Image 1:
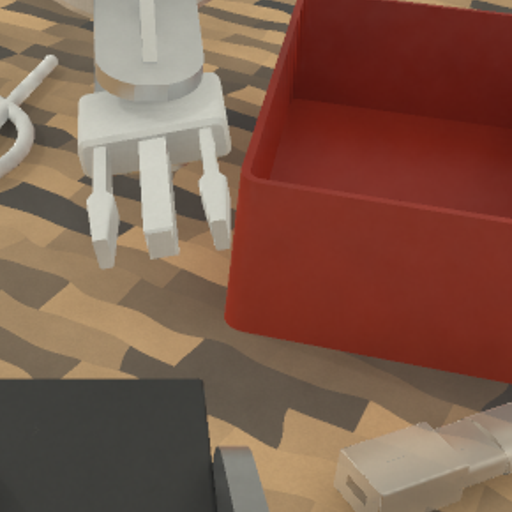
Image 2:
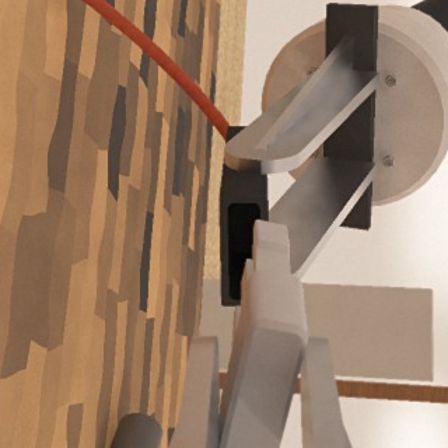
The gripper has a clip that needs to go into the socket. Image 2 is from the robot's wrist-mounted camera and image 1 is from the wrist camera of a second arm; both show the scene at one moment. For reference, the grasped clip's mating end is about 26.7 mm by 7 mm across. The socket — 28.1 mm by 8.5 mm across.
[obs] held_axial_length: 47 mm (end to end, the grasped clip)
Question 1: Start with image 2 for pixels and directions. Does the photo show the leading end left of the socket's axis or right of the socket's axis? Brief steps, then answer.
Leading end at [259, 271], socket at [244, 252]
Gap along the axis ≈ 32.8 mm
Pushed straight in, it lands at [259, 211]
Its miss has a component of 14.7 px right
Scale that way ≈ 3.82 px/mm
Offset = 14.7 / 3.82 = 3.8 mm
Final answer: Right
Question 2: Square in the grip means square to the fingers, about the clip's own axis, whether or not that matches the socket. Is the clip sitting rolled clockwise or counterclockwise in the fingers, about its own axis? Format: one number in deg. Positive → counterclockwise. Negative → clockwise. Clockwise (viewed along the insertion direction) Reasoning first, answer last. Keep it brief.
Across its leading end, its midline runs from [244, 268] to [275, 274]
Square in the fingers, that would run from [244, 271] to [275, 271]
So it's rolled about 12° clockwise
Final answer: -12
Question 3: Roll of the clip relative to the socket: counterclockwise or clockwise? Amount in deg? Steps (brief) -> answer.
Across its leading end, its midline runs from [244, 268] to [275, 274]
Matched to the socket, that would run from [244, 271] to [275, 271]
So it's rolled about 12° clockwise
Final answer: Clockwise, 12 degrees
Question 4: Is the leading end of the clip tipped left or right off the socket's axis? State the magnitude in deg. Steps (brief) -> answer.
Leading end at [259, 271]
30 mm back along its center line: [260, 347]
If it were straight, that would be at [260, 347]
The difference has a component of 0.0 px right
At about 5.4 px/mm, that's 0.0 / 5.4 = 0.0 mm
Its tail end leans asin(0.0 / 30) = 0° that way
Final answer: 0 degrees
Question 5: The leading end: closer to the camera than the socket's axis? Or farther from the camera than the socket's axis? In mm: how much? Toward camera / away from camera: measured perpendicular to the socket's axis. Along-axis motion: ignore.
Closer, 11.7 mm
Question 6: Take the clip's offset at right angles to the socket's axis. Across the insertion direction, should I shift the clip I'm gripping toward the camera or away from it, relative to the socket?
I should shift it away from the camera.
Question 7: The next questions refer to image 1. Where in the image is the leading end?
[161, 244]
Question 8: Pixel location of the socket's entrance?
[97, 404]
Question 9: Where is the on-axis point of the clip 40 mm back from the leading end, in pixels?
[152, 118]
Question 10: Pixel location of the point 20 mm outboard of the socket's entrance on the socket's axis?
[97, 312]
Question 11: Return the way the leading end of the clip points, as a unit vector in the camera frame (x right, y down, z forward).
[0.00, 0.60, -0.80]
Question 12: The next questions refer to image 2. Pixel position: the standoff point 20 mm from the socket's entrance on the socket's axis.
[242, 289]
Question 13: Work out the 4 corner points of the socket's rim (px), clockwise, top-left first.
[227, 202], [260, 202], [260, 300], [228, 300]
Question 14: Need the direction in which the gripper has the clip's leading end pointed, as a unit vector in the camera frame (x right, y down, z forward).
[0.01, -0.27, 0.96]
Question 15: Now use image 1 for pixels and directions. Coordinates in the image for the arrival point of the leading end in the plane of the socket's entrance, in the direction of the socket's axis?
[172, 387]
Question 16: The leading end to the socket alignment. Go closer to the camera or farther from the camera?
Farther
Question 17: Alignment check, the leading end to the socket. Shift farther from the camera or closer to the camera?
Farther
